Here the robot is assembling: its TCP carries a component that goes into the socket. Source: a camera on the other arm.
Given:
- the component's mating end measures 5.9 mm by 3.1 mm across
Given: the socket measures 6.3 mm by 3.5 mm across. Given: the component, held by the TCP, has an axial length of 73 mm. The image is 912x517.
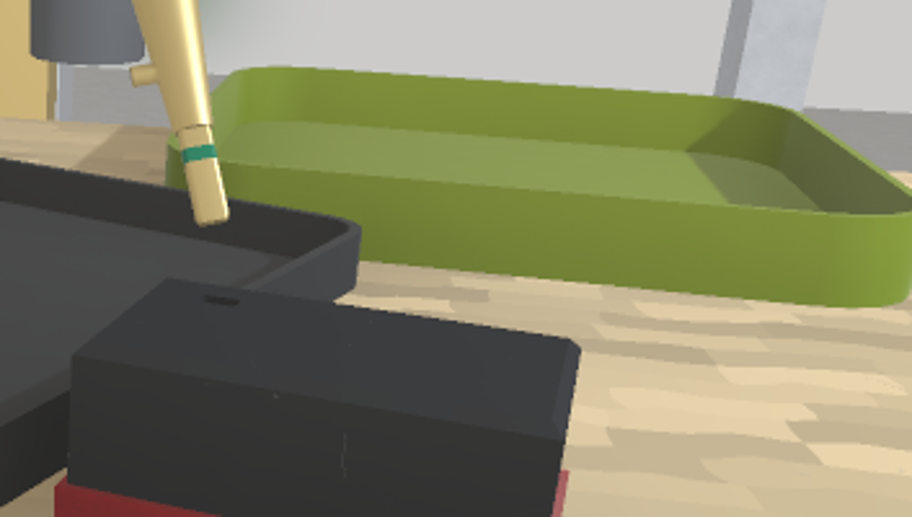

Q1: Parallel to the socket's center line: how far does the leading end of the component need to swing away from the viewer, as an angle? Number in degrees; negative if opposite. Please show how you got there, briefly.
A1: If it were straight, the component would be seen about 76° from end-on
It's seen about 105° from end-on
Its top leans 105 - 76 = 29° away from the viewer, so its leading end points toward the viewer
So: 29
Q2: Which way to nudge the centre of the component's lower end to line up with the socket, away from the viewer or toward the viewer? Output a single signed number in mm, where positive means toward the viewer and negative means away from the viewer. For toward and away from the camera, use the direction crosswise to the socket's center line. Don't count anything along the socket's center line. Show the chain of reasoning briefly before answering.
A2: Leading end at [213, 222], socket at [218, 300]
Gap along the axis ≈ 1.2 mm
Pushed straight in, it lands at [213, 228]
Its miss has a component of 70.6 px away from the viewer
Scale that way ≈ 1.73 px/mm
Offset = 70.6 / 1.73 = 40.8 mm
So: 40.8
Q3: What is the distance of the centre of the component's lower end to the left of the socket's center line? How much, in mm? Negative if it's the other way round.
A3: 1.6
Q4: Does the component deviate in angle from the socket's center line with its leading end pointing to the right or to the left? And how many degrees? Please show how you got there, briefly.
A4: Leading end at [213, 222]
30 mm back along its center line: [178, 61]
If it were straight, that would be at [226, 46]
The difference has a component of 48.5 px to the left
At about 5.86 px/mm, that's 48.5 / 5.86 = 8.3 mm
Its top leans asin(8.3 / 30) = 16° that way, so its leading end points to the right
So: 16 degrees right
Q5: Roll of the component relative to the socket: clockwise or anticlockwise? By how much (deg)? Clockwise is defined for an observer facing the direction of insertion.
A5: Hard to tell from this view: probably between 1 degree clockwise and 35 degrees anticlockwise. A closer look or another angle would help.
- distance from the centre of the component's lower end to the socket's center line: 40.9 mm
